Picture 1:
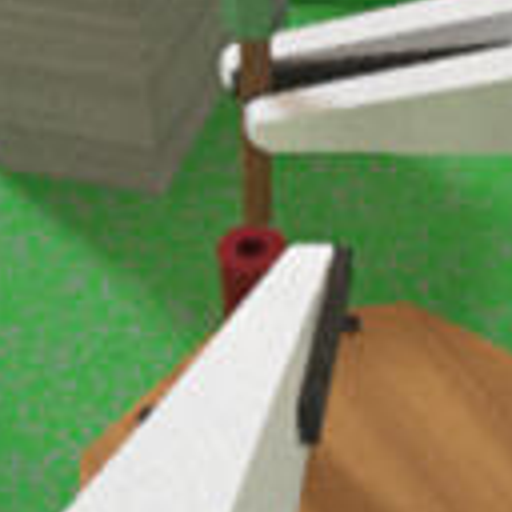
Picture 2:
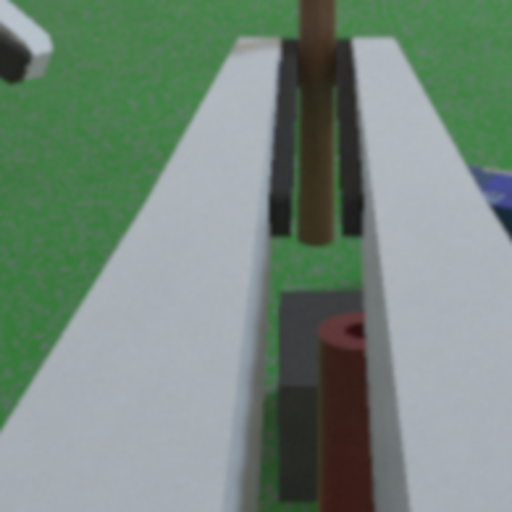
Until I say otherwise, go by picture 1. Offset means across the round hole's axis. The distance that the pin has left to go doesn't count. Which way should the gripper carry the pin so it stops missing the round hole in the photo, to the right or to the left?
It should carry it to the left.
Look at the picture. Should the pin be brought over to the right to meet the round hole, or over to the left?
left
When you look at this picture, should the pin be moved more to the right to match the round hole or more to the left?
left
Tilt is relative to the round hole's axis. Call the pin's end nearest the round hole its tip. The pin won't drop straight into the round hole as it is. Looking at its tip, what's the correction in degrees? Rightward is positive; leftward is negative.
+3°
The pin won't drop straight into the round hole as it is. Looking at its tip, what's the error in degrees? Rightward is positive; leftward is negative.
-3°
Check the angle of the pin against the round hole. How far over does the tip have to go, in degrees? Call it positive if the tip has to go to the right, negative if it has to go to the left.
+3°
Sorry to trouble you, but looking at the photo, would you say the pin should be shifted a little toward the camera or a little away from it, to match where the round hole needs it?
away
